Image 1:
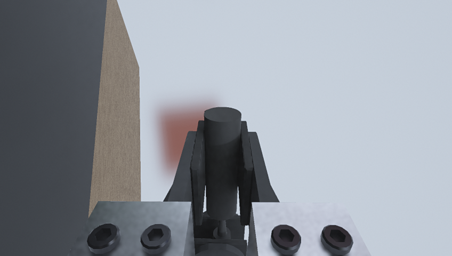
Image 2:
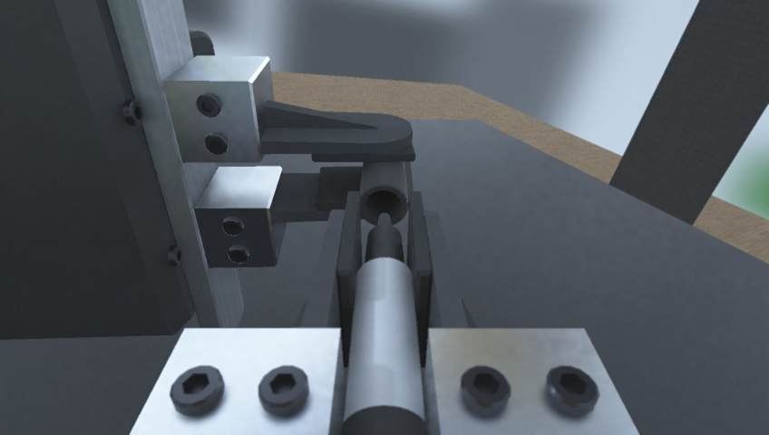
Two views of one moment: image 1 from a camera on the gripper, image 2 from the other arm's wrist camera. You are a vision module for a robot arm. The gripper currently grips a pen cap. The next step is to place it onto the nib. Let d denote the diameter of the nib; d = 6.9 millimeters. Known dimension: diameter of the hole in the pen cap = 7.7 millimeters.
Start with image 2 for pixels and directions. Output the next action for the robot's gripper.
It's lined up and straight, so push it straight on.
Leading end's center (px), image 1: [221, 209]
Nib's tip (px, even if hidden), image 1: [222, 218]
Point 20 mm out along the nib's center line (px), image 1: [222, 170]
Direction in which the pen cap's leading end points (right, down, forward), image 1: [-0.02, 0.89, 0.45]
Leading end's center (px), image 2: [383, 206]
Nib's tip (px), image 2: [384, 217]
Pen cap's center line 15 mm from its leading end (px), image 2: [383, 173]
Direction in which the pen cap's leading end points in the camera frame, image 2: [-0.01, 0.54, -0.84]
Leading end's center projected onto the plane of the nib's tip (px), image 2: [383, 218]
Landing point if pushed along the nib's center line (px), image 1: [221, 218]

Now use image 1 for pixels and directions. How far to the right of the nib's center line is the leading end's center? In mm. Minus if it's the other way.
-0.3
